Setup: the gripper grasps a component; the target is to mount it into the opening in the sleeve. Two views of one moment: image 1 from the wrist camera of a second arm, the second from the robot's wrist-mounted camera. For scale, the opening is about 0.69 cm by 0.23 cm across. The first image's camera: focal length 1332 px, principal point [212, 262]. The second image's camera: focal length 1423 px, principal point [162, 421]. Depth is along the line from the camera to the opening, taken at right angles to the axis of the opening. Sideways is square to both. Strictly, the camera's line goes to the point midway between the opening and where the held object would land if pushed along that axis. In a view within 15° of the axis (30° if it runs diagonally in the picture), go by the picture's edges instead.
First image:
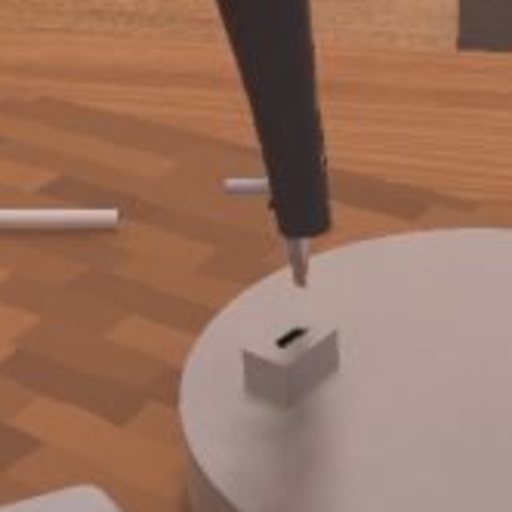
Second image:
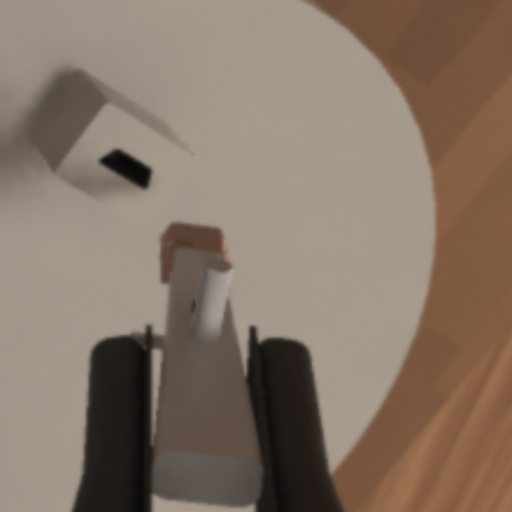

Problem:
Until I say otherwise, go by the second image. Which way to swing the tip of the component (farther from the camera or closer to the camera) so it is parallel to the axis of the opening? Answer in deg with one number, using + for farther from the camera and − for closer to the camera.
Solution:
-18
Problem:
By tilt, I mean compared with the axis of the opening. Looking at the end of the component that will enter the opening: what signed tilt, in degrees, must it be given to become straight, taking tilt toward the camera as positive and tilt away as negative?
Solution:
18°
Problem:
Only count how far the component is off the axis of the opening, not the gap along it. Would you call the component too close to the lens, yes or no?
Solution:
No
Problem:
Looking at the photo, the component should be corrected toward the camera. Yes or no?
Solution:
Yes
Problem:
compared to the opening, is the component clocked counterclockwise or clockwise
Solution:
counterclockwise
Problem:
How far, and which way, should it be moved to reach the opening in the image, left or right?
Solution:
0.9 mm left
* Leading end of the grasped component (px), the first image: [301, 272]
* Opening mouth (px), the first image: [290, 337]
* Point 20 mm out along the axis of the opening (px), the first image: [284, 223]
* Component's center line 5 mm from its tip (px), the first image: [298, 253]
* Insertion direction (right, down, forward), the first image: [0.07, 0.87, 0.50]
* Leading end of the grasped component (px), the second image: [195, 233]
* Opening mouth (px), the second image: [128, 167]
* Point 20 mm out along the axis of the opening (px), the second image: [217, 276]
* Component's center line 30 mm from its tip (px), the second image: [204, 417]
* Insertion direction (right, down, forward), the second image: [-0.41, -0.61, 0.68]
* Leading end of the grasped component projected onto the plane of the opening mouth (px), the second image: [152, 182]
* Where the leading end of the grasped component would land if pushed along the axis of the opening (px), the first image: [304, 327]
